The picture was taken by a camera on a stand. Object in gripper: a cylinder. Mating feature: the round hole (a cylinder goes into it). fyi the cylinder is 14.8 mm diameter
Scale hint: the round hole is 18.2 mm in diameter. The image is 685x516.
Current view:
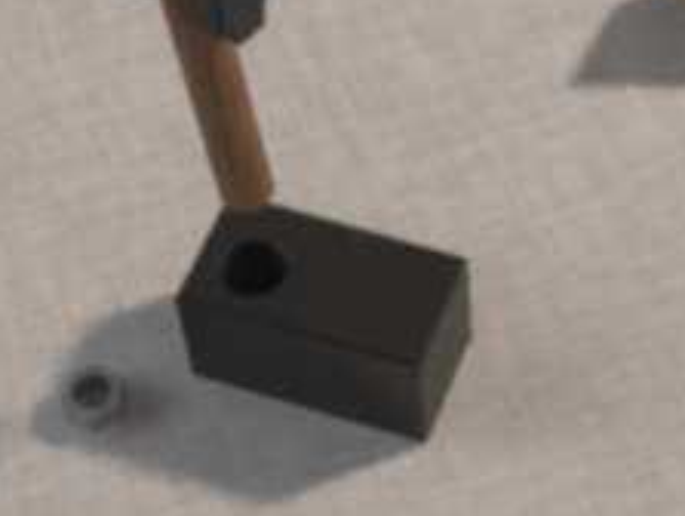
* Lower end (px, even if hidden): [248, 193]
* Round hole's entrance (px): [253, 267]
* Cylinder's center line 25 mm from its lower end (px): [229, 130]
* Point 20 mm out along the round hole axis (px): [245, 226]
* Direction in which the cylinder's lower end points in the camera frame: [0.06, 0.67, 0.74]
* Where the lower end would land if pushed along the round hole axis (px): [259, 254]
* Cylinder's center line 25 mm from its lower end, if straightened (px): [237, 137]

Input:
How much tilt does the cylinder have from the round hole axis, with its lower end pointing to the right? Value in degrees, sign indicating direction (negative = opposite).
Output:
4

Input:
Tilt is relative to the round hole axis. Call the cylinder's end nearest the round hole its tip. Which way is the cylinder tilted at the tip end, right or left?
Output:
Right

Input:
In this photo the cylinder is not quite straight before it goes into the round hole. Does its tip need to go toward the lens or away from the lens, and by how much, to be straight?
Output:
Away from the lens, 6°

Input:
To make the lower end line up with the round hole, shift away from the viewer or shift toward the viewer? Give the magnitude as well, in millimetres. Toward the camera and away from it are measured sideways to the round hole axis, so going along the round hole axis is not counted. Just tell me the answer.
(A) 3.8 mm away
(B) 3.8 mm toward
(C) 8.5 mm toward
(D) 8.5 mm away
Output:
B

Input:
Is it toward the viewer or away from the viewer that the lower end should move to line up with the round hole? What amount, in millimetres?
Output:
3.8 mm toward

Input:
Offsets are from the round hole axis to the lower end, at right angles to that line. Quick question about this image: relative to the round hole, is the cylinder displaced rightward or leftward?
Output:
It's displaced rightward.
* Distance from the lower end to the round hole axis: 4.4 mm
